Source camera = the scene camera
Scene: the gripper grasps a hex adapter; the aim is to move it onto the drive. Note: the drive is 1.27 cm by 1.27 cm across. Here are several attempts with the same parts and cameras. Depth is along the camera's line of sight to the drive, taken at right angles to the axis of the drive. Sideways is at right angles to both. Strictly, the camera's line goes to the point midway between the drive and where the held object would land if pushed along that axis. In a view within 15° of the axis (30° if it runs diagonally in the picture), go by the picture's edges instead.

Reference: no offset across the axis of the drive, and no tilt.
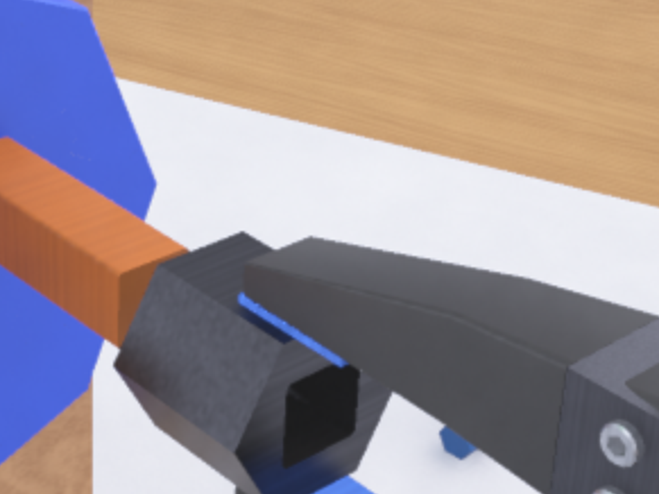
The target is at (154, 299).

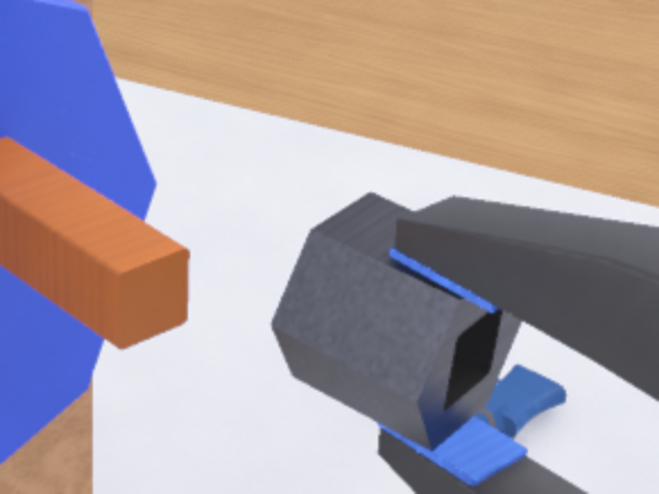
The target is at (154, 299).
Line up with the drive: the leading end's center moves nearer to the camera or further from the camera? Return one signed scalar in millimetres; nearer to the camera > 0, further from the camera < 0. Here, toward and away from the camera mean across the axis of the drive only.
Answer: 20.4
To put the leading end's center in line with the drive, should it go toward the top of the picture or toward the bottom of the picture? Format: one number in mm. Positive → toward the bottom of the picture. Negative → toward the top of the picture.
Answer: 15.3
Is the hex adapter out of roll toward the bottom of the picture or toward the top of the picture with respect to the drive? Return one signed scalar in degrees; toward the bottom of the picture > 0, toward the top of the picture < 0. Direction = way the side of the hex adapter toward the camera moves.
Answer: 0
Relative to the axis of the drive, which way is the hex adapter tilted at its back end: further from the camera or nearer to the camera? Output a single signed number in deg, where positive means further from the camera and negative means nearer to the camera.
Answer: 11

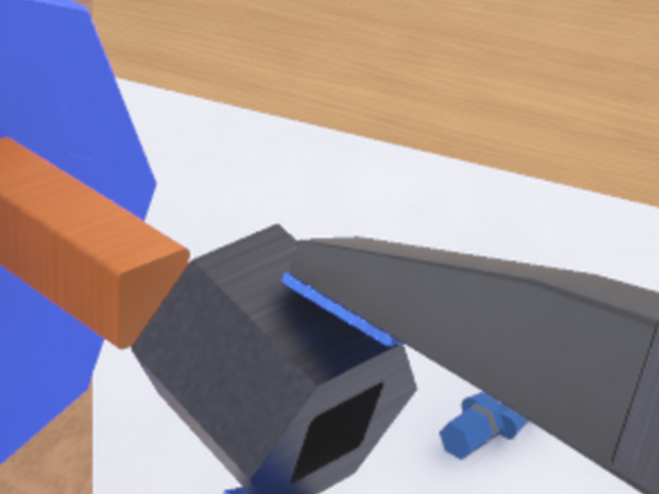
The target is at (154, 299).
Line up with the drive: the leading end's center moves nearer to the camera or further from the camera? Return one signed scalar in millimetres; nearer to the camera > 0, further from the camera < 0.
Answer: -3.3
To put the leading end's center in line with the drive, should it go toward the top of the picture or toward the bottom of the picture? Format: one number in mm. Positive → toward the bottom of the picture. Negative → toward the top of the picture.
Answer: 3.6
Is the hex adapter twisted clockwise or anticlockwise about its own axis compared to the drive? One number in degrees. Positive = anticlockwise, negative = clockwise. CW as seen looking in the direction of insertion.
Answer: 2
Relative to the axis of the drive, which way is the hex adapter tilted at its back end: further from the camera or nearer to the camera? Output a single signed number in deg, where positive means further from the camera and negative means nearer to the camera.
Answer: 12

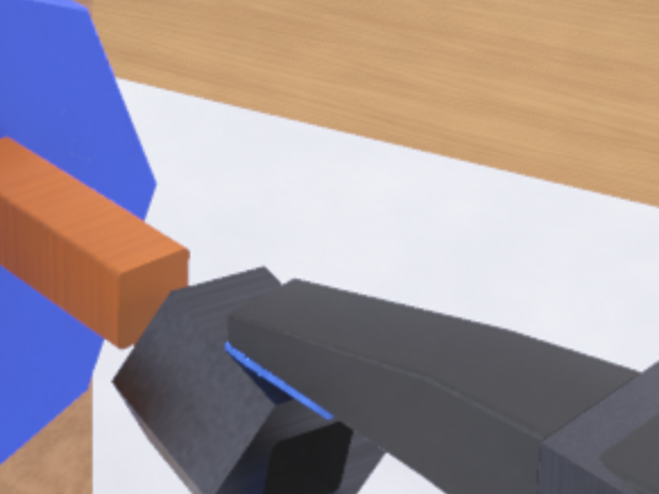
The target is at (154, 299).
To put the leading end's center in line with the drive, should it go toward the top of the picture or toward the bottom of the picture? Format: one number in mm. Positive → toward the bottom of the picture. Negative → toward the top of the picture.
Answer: -2.2
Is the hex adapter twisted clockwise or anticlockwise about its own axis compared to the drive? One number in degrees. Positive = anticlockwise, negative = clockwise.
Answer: -2
